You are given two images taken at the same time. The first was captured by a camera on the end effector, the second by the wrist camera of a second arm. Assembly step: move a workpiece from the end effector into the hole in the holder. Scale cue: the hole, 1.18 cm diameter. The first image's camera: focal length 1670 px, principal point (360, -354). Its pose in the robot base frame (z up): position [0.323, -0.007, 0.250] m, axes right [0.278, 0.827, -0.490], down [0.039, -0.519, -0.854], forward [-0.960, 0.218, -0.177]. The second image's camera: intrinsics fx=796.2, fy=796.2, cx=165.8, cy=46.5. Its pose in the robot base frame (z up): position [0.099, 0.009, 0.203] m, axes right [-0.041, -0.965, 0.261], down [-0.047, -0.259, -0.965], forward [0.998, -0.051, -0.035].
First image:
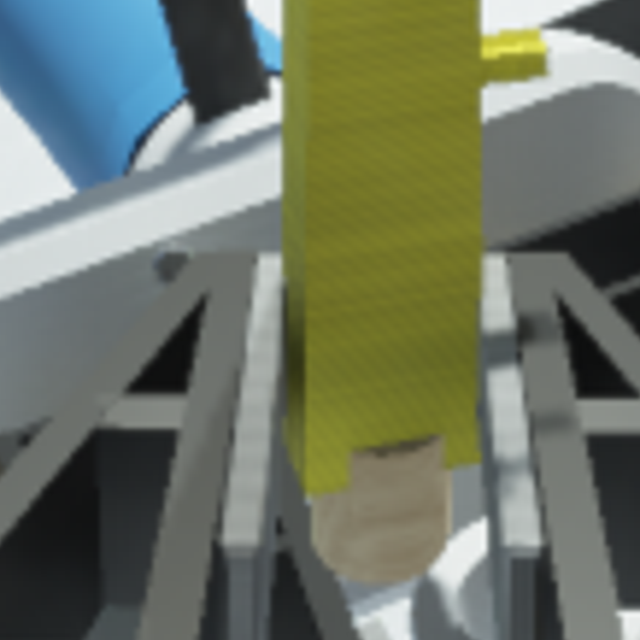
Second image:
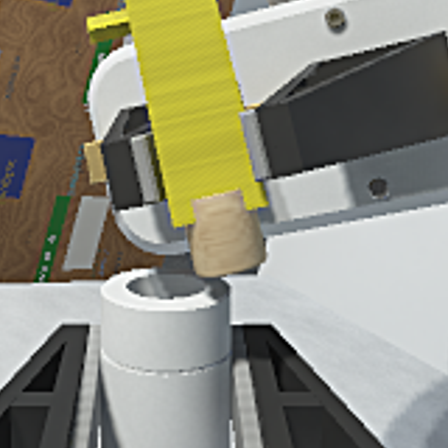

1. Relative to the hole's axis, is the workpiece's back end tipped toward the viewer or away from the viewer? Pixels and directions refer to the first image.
Toward
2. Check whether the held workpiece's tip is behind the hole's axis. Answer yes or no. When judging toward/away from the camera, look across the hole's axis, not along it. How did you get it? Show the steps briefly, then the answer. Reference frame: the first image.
The first image: tip at (380, 535), hole at (535, 588)
The second image: tip at (232, 266), hole at (166, 285)
Let g be the gap along the axis, d the offset away from the first image's camera, and s the offset to the right in the first image
s ≈ -9.8 mm
In the first image it looks 6.1 mm out along the axis: 0.79 g + 0.62 d + 0.03 s = 6.1
In the second image it looks 2.5 mm out along the axis: 0.95 g - 0.3 d + 0.04 s = 2.5
Solving: g = 4.5 mm, d = 4.6 mm
Answer: Yes
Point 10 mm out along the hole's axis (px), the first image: (502, 465)
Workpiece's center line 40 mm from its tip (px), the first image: (380, 27)
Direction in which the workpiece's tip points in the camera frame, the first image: [0.00, 0.98, 0.19]
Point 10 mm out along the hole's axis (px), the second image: (166, 217)
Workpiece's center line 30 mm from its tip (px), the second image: (182, 56)
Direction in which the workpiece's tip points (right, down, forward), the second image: [0.23, 0.97, -0.09]
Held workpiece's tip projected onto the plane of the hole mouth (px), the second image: (231, 298)
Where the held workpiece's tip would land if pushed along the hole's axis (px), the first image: (395, 589)
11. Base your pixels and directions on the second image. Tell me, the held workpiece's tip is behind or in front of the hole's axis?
In front
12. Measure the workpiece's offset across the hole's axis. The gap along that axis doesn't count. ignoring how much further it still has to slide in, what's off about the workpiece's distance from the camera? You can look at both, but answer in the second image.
it's too close
